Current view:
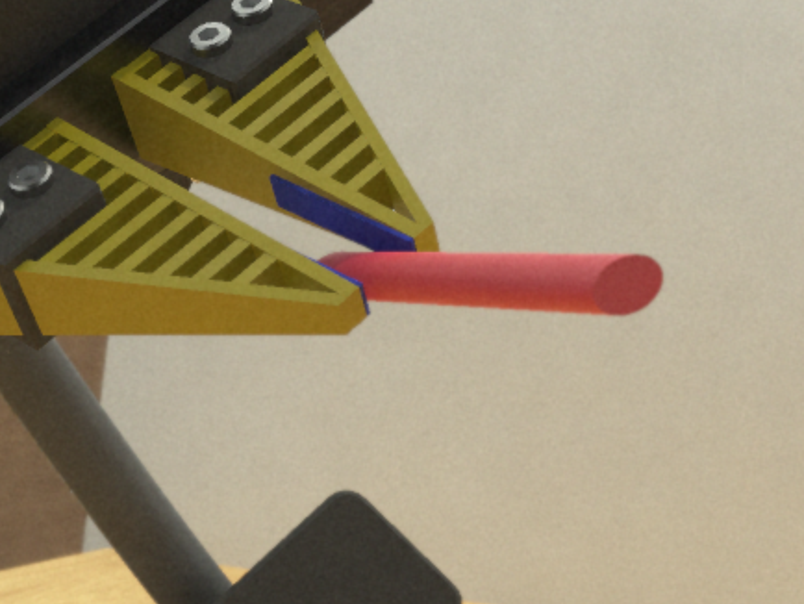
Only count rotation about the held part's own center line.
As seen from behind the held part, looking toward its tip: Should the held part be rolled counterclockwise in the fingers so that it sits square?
no
